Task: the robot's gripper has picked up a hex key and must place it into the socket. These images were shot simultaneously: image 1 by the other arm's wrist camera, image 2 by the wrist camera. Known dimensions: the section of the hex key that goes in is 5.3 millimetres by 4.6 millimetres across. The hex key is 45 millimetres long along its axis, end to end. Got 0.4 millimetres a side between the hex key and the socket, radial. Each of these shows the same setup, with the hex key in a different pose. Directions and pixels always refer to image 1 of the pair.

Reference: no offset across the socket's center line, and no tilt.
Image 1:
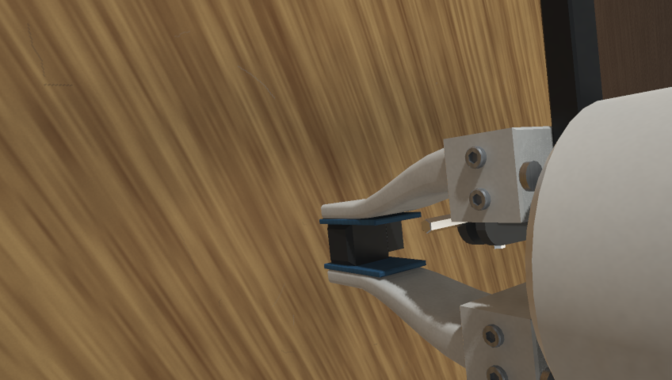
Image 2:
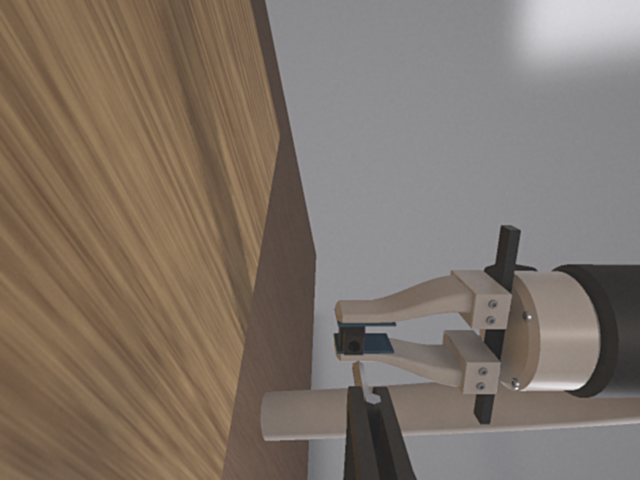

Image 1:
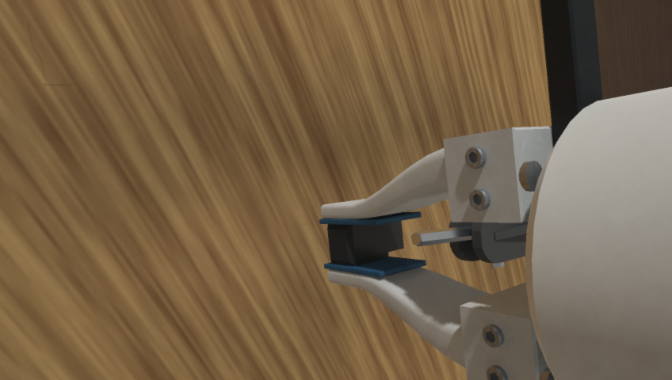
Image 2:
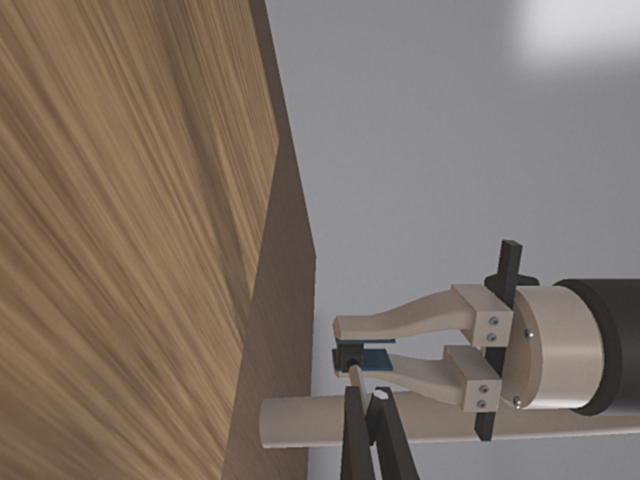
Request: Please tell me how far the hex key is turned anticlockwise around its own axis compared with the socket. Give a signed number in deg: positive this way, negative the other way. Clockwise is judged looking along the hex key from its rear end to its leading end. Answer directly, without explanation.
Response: -13
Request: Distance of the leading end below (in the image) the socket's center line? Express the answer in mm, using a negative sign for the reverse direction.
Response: 3.6
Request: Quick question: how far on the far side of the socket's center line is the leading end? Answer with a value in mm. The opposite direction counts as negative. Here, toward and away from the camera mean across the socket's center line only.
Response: 0.9
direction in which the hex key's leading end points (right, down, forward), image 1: [-0.79, 0.02, -0.61]
